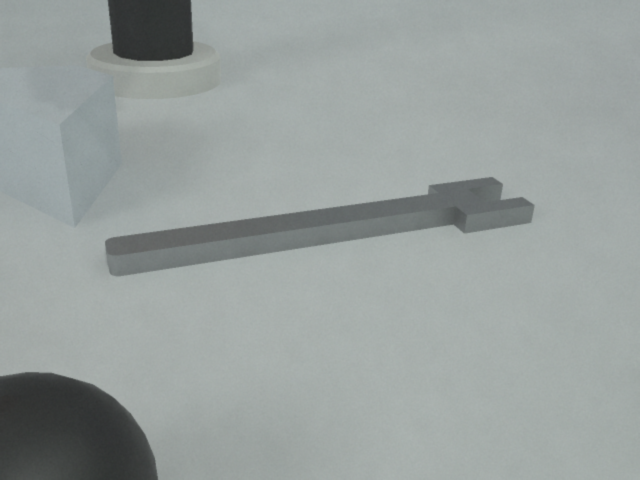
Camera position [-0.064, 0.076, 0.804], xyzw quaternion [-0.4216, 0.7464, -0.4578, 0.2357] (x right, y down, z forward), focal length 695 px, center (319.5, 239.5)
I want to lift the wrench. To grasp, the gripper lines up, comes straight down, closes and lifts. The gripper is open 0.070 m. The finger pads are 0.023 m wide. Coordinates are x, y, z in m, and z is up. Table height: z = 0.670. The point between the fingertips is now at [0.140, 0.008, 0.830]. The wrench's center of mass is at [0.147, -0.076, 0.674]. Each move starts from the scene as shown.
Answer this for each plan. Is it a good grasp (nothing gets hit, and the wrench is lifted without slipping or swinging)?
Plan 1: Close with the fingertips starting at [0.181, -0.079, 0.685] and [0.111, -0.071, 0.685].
No.
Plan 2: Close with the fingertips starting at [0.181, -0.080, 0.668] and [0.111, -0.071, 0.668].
No.
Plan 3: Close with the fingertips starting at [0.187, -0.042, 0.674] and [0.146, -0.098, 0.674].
No.
